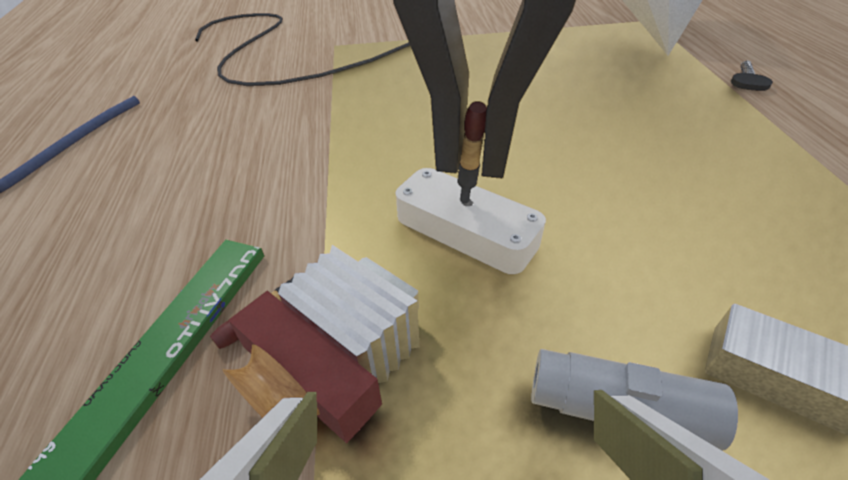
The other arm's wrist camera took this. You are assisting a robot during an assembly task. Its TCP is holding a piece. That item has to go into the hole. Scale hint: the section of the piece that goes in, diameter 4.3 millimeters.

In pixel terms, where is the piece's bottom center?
(464, 199)
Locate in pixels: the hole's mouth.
(467, 202)
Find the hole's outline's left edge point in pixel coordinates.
(461, 202)
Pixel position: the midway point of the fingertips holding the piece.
(472, 158)
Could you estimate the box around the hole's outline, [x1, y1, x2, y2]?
[461, 198, 473, 206]
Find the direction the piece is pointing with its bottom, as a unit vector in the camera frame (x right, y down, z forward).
[0.00, 0.53, 0.85]
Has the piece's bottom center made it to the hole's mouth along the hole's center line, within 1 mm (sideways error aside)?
Yes
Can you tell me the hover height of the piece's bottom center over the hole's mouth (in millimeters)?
1 mm
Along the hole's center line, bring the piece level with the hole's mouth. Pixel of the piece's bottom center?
(464, 200)
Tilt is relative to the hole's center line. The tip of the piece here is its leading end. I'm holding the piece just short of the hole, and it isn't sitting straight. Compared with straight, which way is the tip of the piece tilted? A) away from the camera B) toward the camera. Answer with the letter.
A
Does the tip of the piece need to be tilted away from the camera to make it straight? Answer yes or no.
no
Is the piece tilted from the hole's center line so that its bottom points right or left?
Left
